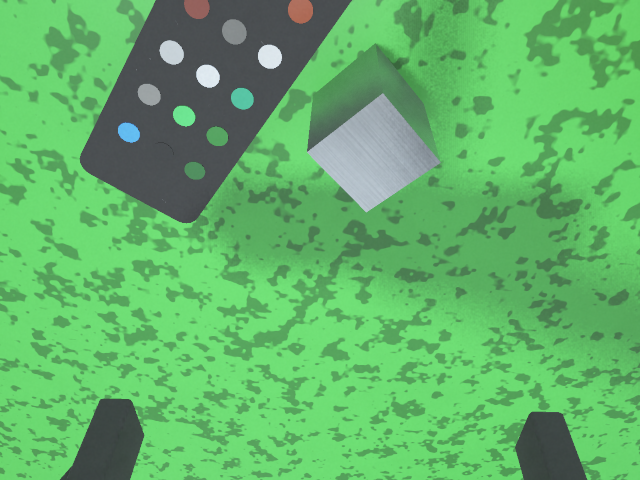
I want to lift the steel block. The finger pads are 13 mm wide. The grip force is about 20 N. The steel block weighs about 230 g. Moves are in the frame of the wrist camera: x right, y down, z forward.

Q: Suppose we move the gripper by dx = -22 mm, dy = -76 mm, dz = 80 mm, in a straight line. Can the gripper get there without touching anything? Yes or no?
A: No

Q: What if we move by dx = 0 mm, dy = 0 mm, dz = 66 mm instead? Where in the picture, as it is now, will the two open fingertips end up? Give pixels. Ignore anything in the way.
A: (200, 357) and (451, 364)

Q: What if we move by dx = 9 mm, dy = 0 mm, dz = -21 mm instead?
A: (147, 451) and (604, 467)
